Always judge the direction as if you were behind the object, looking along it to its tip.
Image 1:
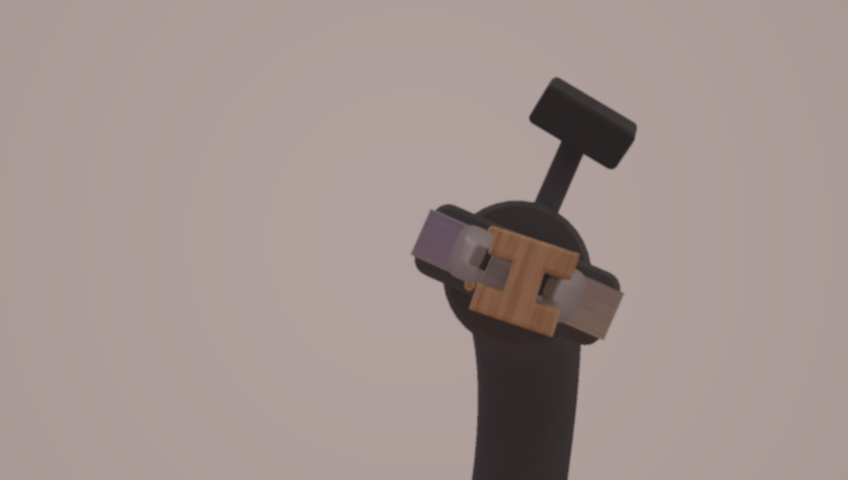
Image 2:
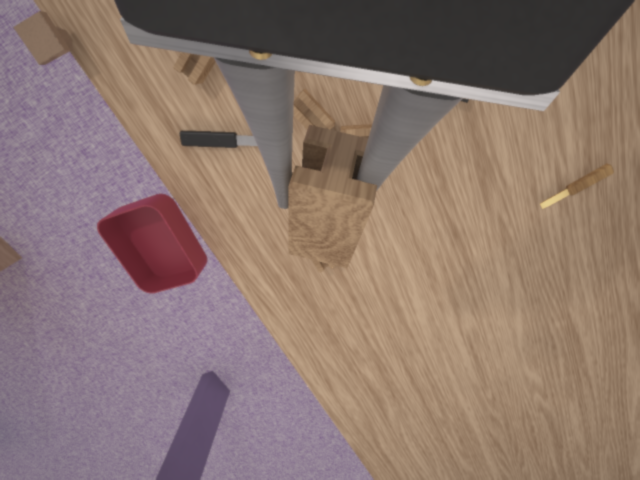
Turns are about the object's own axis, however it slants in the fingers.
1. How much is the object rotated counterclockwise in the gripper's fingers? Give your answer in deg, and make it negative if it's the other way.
-5
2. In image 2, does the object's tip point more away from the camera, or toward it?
away
